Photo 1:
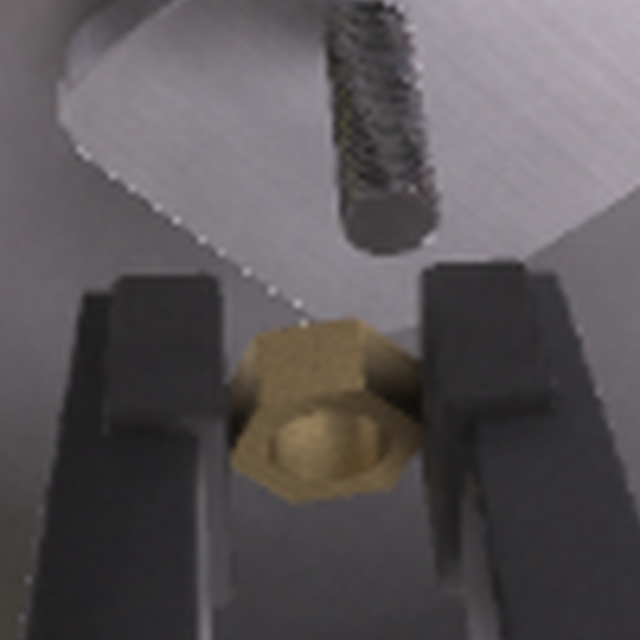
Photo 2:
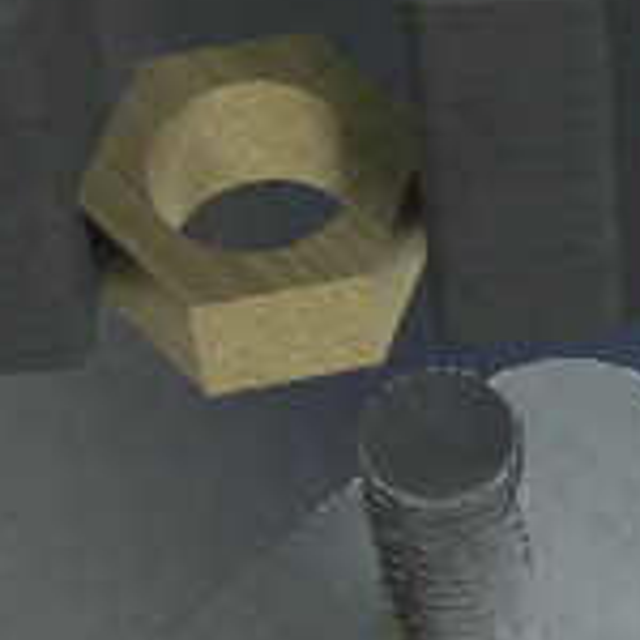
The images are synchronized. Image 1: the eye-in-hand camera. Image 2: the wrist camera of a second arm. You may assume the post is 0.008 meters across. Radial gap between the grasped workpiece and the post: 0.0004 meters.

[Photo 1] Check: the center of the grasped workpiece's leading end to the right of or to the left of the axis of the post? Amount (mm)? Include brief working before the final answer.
Leading end at (321, 374), post at (390, 225)
Gap along the axis ≈ 14.5 mm
Pushed straight on, it lands at (310, 233)
Its miss has a component of 80.6 px to the left
Scale that way ≈ 12.73 px/mm
Offset = 80.6 / 12.73 = 6.3 mm
Final answer: 6.3 mm left
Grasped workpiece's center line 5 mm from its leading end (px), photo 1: (326, 428)
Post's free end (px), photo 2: (438, 433)
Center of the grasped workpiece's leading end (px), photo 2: (269, 261)
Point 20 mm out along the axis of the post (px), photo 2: (407, 164)
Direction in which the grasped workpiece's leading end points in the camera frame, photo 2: [-0.03, 0.49, 0.87]
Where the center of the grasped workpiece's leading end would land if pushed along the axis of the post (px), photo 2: (303, 449)
